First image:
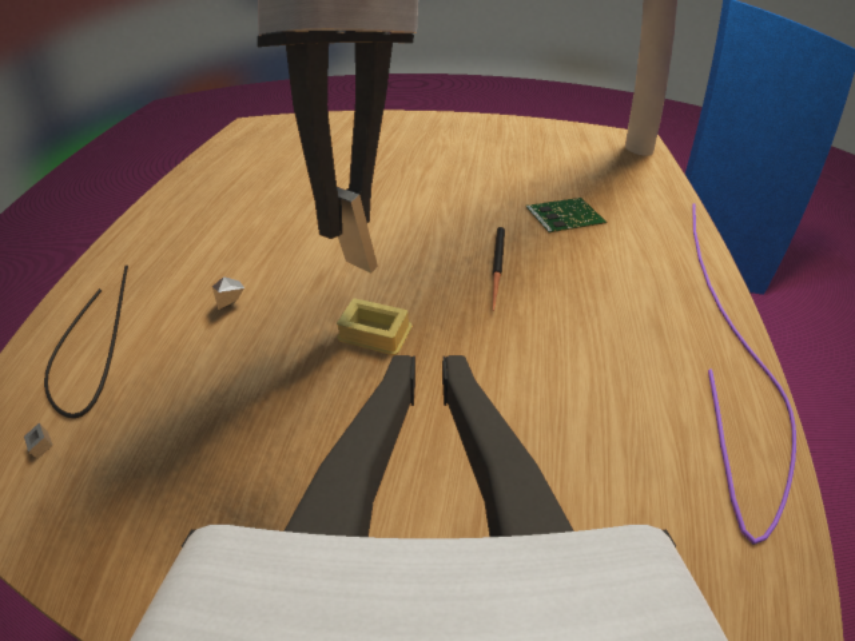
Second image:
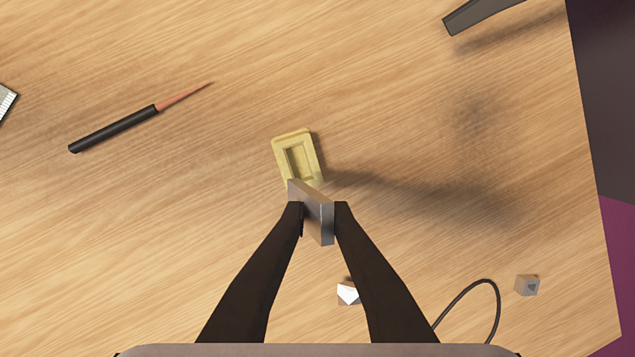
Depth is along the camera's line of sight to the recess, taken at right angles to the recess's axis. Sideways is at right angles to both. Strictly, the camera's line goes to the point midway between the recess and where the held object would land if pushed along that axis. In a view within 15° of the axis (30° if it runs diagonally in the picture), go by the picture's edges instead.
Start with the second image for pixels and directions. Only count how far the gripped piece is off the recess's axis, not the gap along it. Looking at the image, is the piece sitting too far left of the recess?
Yes
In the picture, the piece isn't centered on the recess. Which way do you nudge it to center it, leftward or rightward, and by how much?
Rightward, 14.6 mm
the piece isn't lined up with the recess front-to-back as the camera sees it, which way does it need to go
forward, toward the camera
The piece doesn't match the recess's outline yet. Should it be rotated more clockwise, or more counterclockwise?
It should be rotated more counterclockwise.
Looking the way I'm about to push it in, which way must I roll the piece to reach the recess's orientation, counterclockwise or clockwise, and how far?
Counterclockwise, 15.9°.
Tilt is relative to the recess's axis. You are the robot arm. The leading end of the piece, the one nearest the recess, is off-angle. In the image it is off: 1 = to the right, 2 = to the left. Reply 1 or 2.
2
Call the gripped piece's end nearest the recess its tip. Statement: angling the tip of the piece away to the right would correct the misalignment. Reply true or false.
true
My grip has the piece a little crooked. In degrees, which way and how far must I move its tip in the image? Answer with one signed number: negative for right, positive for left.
-9.9°
